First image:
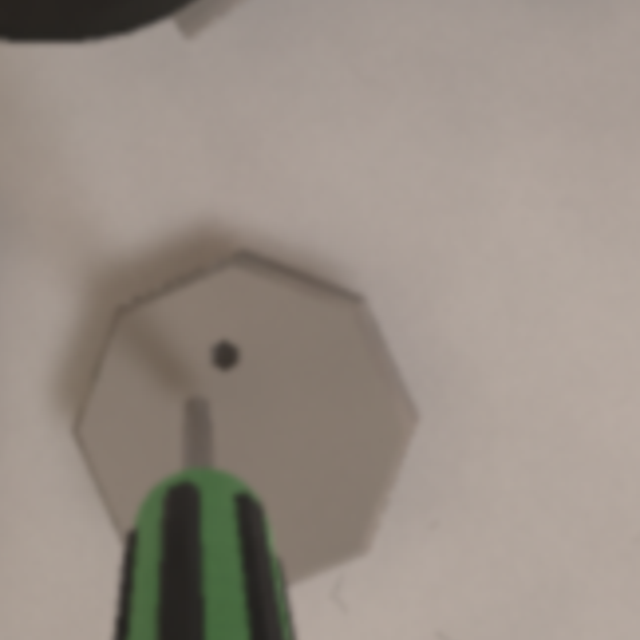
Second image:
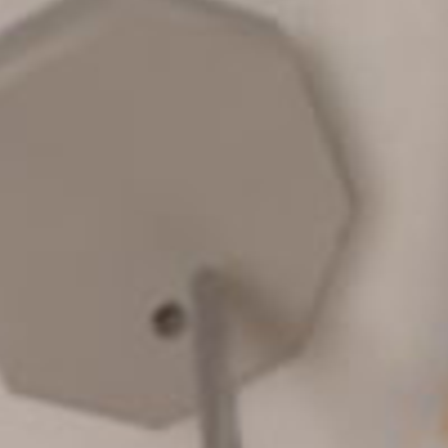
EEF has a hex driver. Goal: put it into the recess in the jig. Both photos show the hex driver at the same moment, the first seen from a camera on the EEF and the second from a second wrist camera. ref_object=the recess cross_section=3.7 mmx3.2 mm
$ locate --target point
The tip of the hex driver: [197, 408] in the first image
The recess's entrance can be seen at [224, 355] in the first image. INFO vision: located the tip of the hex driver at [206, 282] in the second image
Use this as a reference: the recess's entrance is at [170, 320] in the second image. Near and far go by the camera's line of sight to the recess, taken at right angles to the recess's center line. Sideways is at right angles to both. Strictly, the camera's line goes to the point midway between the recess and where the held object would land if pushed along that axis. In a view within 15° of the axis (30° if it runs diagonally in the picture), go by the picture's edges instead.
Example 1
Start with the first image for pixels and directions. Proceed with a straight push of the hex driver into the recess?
Not yet. Tilt the hex driver's tail end 11.3 degrees left, pivoting on its leading end. Roll it 8.5 degrees clockwise, as seen from its tail end. Move the hex driver 2.3 mm right and 5.2 mm up in the image. Then push it straight in.
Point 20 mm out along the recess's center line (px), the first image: [190, 386]
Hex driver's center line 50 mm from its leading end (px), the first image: [200, 512]
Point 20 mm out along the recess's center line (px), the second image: [223, 420]
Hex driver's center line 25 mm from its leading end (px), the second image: [218, 413]
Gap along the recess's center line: 4.3 mm
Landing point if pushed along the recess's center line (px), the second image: [194, 262]
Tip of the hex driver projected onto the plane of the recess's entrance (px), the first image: [204, 401]
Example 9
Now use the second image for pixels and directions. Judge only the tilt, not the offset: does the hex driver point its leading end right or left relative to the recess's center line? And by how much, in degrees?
Right, 10.2 degrees
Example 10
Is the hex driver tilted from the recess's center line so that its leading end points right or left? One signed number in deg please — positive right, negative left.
10.2
